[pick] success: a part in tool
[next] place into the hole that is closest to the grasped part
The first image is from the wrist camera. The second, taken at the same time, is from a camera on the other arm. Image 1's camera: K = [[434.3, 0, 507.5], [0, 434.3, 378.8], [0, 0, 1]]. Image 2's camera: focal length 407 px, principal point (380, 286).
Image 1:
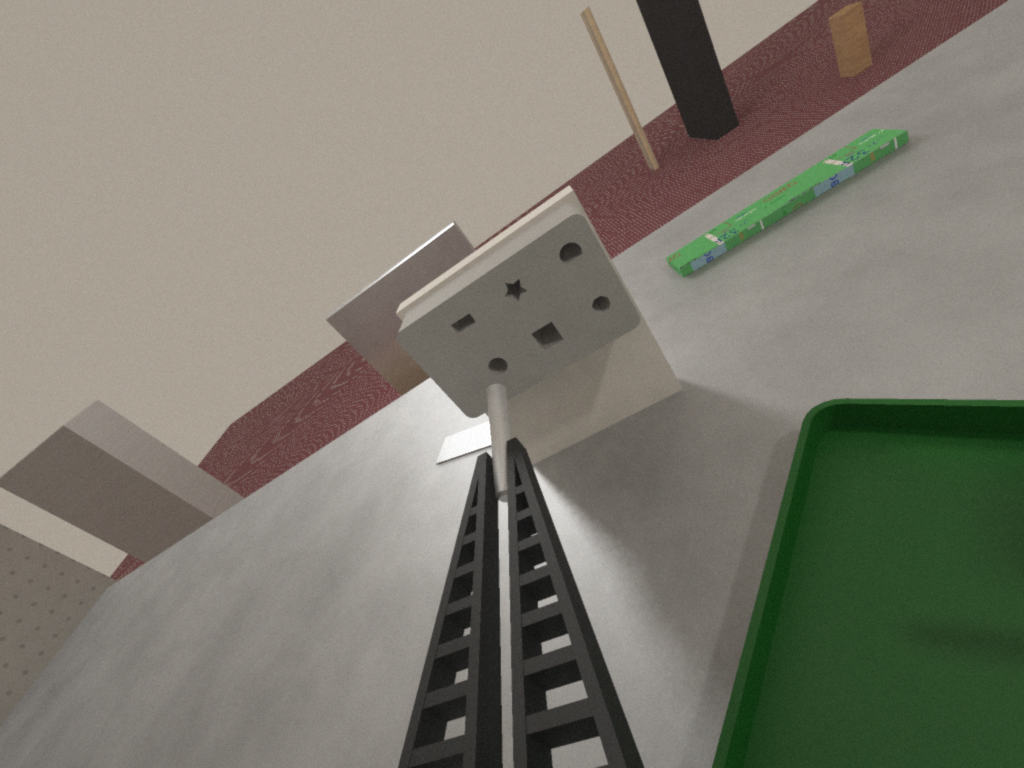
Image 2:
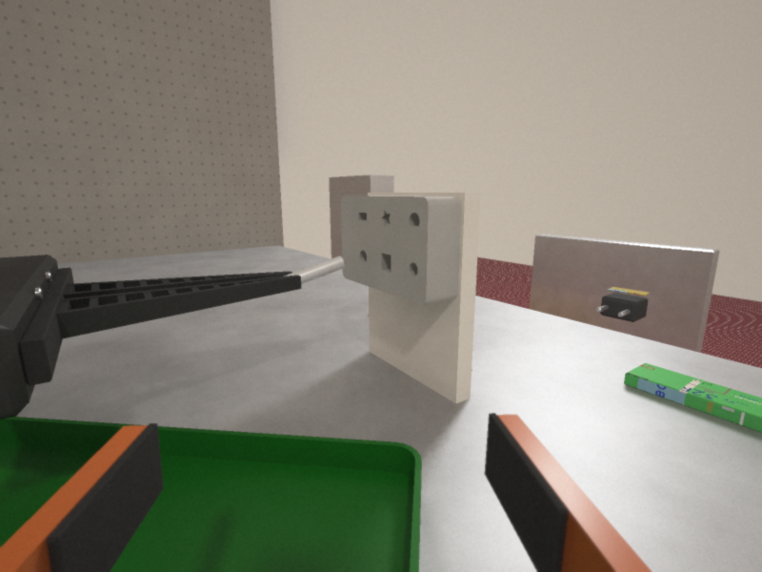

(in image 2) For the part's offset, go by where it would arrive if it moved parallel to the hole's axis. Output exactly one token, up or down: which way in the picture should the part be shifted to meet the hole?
up
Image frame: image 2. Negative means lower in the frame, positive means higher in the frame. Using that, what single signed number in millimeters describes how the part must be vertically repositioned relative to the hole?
+1.5 mm
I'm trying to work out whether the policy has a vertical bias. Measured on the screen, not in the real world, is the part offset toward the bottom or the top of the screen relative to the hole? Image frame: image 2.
Bottom
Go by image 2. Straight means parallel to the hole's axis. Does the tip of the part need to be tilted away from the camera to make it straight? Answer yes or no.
yes
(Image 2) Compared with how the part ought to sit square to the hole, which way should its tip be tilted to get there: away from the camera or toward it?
Away from the camera
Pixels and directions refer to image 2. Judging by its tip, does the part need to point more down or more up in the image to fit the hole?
down
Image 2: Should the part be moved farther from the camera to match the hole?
No
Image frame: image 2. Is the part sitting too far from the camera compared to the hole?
Yes
